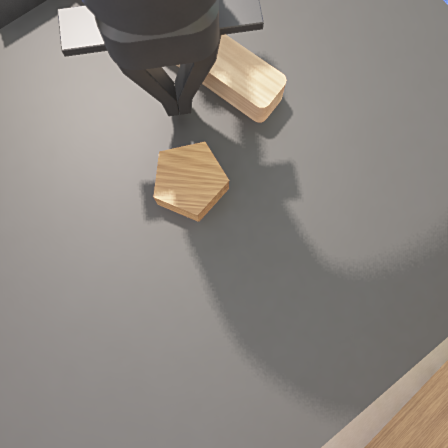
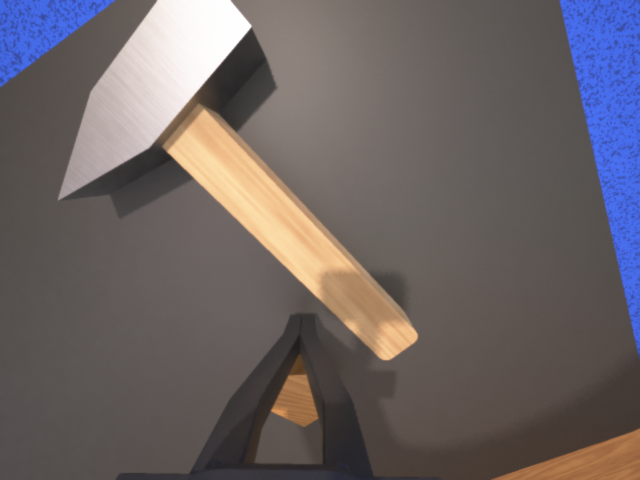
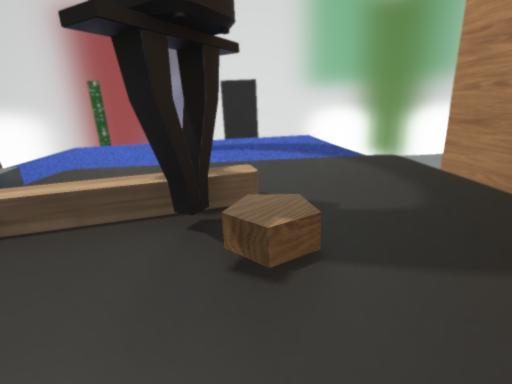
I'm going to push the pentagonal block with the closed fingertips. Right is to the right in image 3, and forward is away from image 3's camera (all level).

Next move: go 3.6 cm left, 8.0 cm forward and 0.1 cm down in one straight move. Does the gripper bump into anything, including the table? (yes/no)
yes
